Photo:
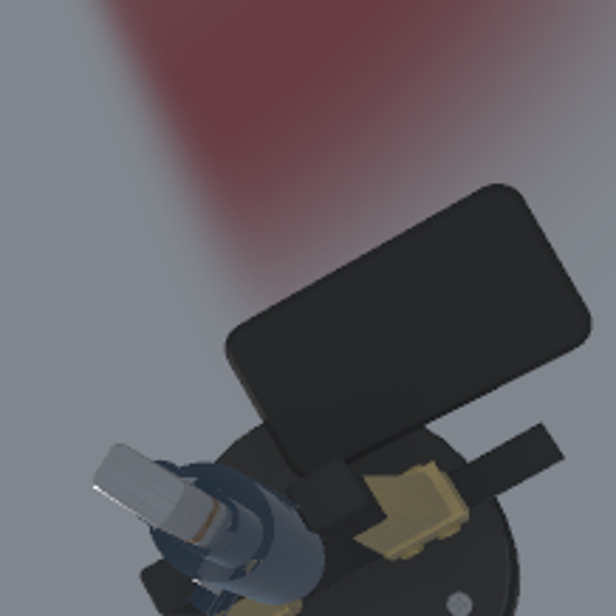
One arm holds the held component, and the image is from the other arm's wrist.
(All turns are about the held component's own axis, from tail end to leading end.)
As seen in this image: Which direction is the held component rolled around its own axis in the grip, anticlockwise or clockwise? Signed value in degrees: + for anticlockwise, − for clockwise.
28
